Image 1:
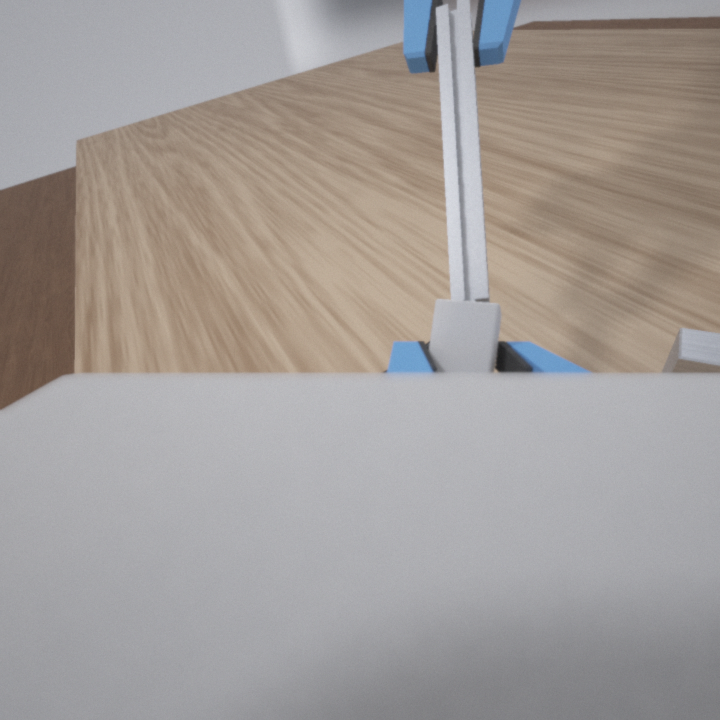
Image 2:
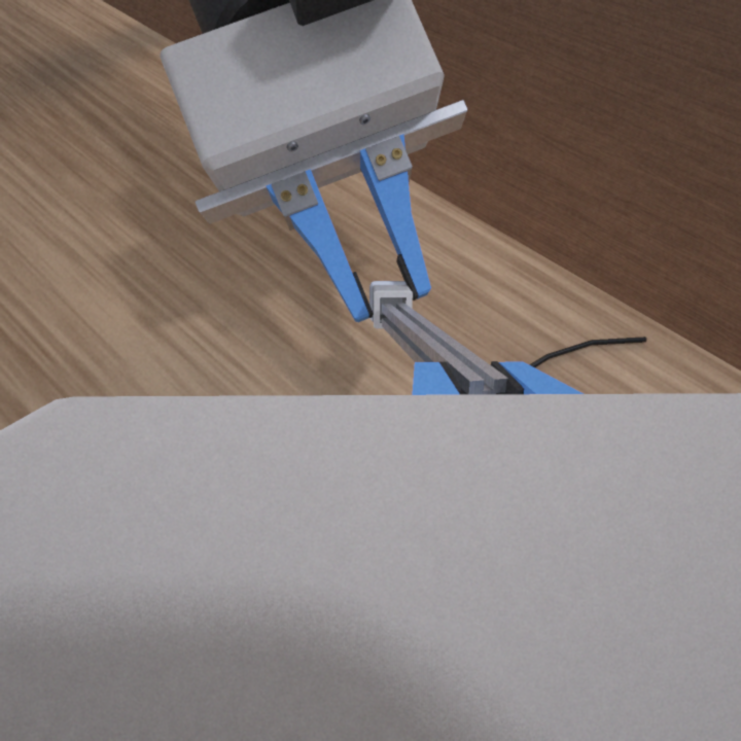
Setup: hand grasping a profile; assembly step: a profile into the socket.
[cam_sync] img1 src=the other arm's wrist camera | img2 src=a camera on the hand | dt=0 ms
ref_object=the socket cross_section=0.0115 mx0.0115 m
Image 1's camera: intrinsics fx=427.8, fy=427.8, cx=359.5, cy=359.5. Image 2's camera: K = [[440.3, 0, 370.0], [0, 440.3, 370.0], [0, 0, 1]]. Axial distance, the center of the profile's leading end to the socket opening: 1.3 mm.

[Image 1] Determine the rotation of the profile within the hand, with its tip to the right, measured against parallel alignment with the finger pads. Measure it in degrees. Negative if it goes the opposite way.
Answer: 11
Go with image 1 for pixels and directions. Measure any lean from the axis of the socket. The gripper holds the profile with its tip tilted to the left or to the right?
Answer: The tip is tilted to the right.
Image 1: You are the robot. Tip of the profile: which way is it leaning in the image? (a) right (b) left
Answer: a
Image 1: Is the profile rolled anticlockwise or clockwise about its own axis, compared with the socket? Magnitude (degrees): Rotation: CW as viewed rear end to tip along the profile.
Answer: 0°
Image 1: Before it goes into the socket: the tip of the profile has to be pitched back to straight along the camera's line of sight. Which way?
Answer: Away from the lens
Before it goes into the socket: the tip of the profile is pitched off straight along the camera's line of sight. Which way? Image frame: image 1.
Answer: Toward the lens
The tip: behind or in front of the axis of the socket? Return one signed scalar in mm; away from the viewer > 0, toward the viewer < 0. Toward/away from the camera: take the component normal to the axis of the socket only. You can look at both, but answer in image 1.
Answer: 2
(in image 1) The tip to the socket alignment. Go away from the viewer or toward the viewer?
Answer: toward
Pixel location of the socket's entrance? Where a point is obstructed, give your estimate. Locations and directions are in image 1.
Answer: (469, 306)
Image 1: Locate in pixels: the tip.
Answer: (471, 303)
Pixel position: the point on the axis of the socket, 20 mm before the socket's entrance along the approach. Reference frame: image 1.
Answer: (479, 237)
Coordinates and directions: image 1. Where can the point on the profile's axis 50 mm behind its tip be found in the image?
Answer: (461, 142)
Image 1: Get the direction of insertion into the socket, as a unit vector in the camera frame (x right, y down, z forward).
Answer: [-0.14, 0.99, -0.03]
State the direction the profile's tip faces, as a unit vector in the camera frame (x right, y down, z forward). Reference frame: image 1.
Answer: [0.02, 0.99, -0.13]
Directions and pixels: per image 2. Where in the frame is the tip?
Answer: (393, 314)
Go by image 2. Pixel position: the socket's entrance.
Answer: (392, 310)
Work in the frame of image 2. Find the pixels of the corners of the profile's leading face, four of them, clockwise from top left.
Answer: (382, 303), (404, 303), (403, 325), (381, 326)
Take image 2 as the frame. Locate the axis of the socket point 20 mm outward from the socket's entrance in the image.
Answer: (396, 319)
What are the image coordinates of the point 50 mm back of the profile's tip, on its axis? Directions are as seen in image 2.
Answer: (430, 348)
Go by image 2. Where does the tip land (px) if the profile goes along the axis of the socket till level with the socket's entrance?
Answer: (392, 314)
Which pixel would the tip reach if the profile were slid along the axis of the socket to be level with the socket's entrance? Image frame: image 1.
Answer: (470, 308)
